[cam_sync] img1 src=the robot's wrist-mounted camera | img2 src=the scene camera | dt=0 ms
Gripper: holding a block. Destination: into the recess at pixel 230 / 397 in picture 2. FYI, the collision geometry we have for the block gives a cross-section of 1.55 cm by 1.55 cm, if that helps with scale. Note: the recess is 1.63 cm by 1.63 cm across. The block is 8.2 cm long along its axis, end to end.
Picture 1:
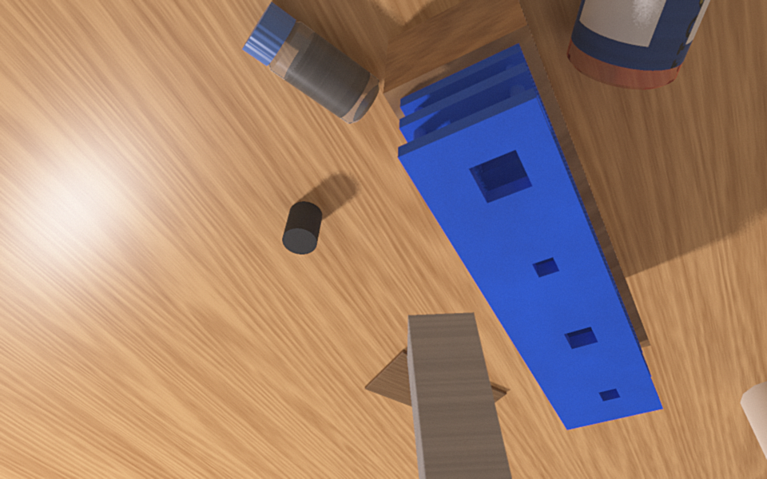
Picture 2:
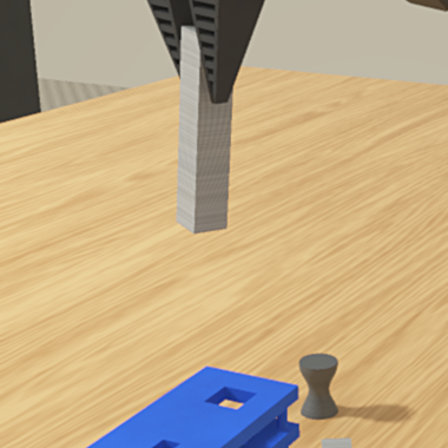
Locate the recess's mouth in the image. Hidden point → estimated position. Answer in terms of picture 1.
[500, 177]
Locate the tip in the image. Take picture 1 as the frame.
[439, 335]
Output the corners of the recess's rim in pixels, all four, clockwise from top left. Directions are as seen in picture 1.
[468, 168], [515, 149], [532, 186], [487, 203]
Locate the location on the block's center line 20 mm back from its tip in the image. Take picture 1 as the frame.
[450, 405]
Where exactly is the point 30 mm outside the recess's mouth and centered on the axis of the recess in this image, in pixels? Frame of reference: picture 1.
[511, 236]
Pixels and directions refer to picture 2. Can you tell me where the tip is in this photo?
[201, 225]
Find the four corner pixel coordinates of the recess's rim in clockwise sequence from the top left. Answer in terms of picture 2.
[203, 401], [224, 386], [257, 393], [236, 409]
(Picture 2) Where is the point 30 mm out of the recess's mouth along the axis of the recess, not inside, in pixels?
[227, 331]
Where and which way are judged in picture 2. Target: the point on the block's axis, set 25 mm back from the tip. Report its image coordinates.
[203, 168]
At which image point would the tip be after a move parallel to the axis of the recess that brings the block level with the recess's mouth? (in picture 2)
[209, 377]
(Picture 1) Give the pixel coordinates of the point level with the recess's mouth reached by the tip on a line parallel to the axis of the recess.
[433, 170]
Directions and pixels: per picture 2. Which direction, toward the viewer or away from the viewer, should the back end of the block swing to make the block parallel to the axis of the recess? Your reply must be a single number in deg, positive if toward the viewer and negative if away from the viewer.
-3
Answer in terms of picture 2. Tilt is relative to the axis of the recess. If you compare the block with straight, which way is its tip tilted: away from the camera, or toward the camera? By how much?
Away from the camera, 3 degrees
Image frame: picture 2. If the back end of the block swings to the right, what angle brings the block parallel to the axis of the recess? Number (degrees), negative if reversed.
-5
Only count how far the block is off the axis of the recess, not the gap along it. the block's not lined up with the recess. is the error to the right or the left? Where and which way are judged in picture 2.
to the left
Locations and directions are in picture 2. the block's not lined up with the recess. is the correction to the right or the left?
to the right
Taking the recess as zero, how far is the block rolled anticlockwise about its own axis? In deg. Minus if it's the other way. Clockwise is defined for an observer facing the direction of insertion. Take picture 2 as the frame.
-28
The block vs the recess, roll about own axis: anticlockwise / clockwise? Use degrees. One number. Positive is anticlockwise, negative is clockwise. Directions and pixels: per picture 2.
-28
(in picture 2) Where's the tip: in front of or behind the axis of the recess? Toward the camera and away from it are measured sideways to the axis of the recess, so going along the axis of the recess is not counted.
Behind
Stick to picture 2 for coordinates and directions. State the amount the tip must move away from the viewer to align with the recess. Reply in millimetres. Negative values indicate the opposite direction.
-21.1
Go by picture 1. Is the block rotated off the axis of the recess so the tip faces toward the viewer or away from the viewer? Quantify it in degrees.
2° away
